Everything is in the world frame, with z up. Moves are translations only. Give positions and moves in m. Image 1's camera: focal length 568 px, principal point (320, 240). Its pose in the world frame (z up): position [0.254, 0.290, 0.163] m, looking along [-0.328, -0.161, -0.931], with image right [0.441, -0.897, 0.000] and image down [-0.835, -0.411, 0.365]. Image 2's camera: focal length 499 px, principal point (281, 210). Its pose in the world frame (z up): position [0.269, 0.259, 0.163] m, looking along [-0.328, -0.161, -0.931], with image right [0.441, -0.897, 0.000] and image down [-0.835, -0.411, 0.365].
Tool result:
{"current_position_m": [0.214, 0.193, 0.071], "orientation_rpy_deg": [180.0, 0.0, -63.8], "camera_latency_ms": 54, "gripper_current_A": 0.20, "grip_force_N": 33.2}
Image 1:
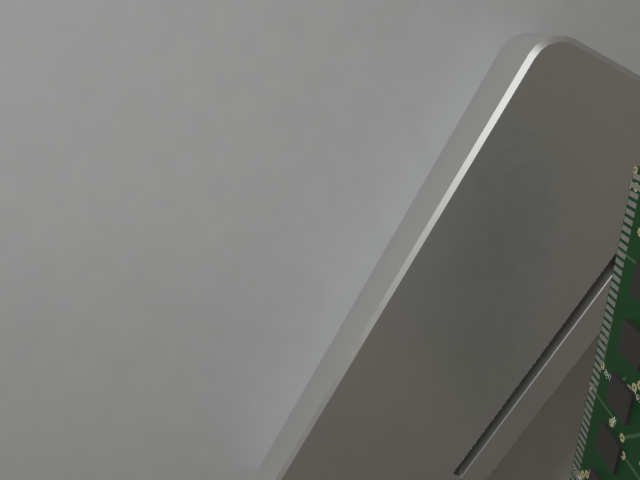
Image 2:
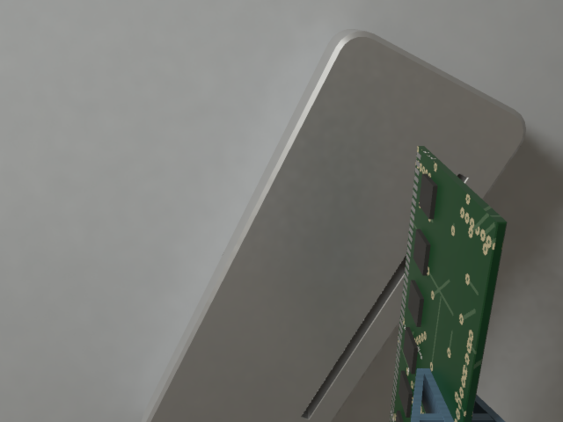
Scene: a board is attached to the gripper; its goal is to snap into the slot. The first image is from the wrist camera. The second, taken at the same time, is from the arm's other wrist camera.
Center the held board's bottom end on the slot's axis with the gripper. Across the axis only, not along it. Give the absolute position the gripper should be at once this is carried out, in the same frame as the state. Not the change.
[0.204, 0.192, 0.071]
